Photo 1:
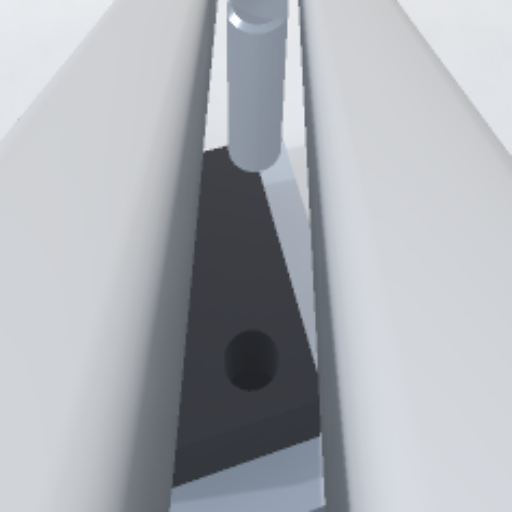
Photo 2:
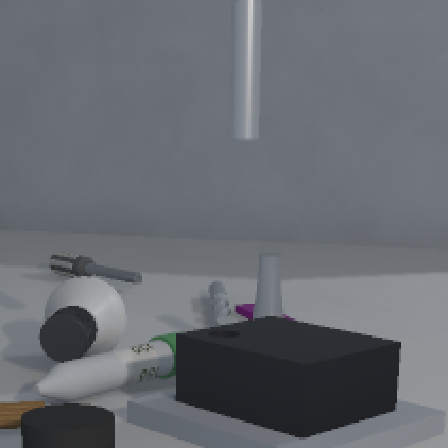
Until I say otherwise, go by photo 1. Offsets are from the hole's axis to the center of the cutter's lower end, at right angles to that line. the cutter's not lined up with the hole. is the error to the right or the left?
to the right
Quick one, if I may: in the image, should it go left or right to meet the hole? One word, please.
left
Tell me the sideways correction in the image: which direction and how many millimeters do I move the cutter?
Left, 0.9 mm
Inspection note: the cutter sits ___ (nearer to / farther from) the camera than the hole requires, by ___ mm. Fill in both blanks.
Farther from, 14.8 mm
